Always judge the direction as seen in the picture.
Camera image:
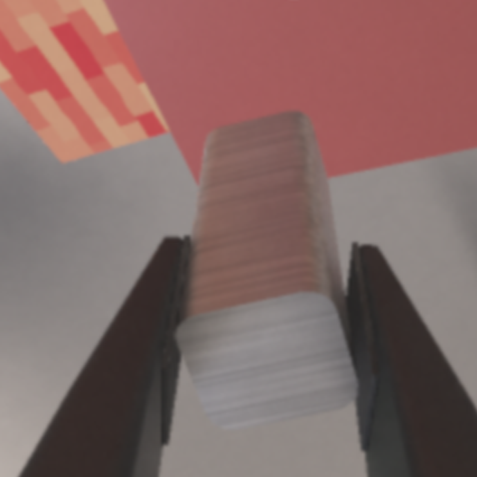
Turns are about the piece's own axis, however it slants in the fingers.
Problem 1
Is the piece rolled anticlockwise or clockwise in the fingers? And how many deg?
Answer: anticlockwise, 18 degrees

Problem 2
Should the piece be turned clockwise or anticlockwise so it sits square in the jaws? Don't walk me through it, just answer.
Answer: clockwise

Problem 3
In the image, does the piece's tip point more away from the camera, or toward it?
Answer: away
